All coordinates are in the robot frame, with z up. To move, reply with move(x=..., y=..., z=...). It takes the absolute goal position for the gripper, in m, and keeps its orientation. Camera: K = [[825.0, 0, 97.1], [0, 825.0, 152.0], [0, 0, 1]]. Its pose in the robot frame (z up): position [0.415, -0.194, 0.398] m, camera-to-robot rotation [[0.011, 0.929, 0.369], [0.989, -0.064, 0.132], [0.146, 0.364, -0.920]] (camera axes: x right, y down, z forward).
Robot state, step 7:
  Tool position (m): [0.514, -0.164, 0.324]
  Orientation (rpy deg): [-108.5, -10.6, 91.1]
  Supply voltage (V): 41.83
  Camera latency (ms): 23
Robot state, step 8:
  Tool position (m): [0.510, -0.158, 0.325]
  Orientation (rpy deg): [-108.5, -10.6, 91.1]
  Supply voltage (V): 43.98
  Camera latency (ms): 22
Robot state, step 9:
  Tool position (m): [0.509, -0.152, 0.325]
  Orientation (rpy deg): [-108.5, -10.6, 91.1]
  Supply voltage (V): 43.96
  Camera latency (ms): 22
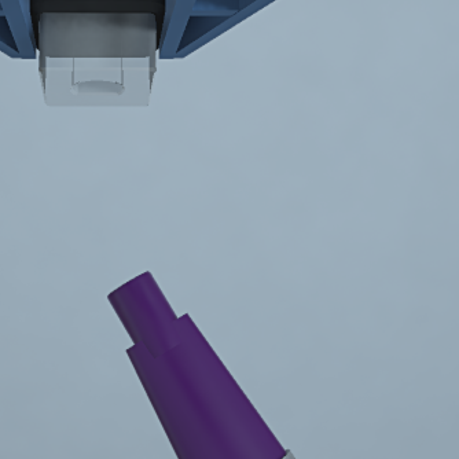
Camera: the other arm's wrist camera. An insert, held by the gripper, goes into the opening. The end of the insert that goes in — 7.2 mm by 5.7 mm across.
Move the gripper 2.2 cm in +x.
move(x=0.531, y=-0.152, z=0.325)
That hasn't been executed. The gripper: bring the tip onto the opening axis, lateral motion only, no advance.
move(x=0.509, y=-0.156, z=0.325)
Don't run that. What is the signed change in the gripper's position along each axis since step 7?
[-0.005, 0.012, 0.001]
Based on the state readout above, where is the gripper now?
[0.509, -0.152, 0.325]
